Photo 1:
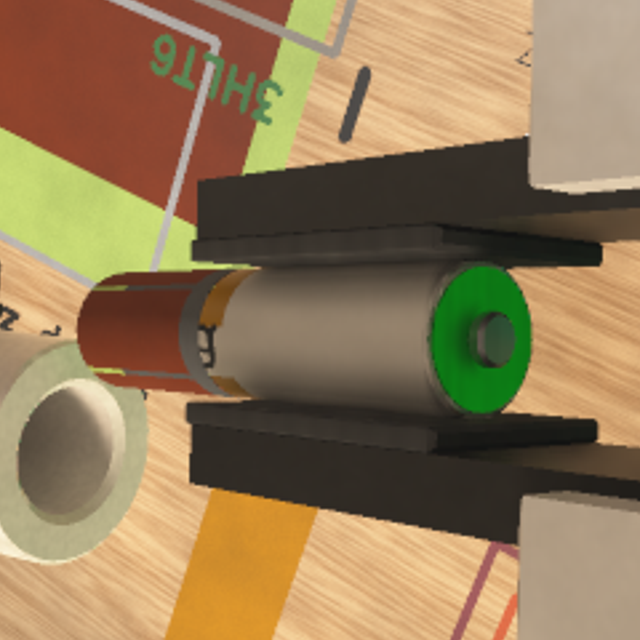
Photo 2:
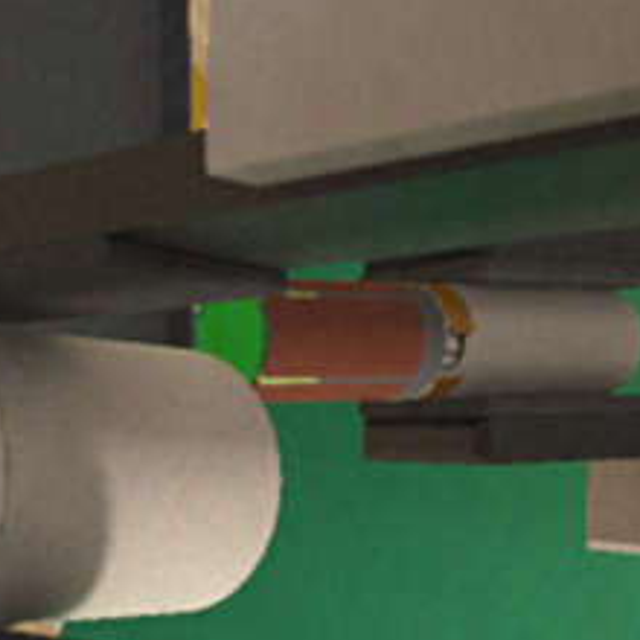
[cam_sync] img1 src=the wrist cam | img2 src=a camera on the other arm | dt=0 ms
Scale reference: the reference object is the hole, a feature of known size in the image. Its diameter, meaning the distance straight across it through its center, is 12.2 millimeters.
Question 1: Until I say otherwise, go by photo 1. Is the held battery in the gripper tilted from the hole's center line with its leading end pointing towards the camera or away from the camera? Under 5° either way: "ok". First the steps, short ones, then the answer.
If it were straight, the held battery would be seen about 47° from end-on
It's seen about 31° from end-on
Its tail end leans 47 - 31 = 16° towards the camera, so its leading end points away from the camera
Answer: Away

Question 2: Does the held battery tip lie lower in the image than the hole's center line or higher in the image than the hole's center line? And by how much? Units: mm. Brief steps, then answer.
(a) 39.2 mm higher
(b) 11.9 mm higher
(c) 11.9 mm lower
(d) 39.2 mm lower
Leading end at [126, 329], hole at [73, 451]
Gap along the axis ≈ 5.7 mm
Pushed straight in, it lands at [80, 325]
Its miss has a component of 126.7 px up in the image
Scale that way ≈ 10.68 px/mm
Offset = 126.7 / 10.68 = 11.9 mm
Answer: b
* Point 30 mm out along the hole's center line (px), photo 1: [337, 501]
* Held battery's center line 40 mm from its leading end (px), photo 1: [440, 338]
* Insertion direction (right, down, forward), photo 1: [-0.84, -0.08, 0.53]
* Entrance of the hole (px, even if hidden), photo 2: [177, 480]
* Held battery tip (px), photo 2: [229, 339]
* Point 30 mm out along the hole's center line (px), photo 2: [384, 484]
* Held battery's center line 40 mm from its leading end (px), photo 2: [570, 342]
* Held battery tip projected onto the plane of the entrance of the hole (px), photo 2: [184, 333]

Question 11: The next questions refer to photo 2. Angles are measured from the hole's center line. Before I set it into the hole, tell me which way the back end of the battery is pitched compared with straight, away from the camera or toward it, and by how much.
Toward the camera by 15°

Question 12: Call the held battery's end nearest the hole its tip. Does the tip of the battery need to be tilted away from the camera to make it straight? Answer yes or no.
no
